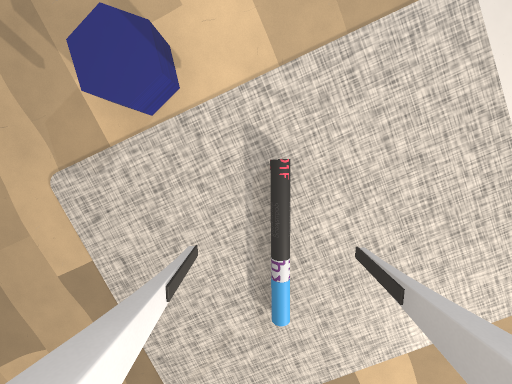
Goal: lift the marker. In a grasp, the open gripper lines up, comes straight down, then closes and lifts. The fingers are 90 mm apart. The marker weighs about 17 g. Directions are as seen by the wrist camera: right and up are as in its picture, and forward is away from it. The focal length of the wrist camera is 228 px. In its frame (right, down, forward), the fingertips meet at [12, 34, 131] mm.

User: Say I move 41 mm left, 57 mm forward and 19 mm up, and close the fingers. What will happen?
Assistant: A finger hits the marker on the way in.
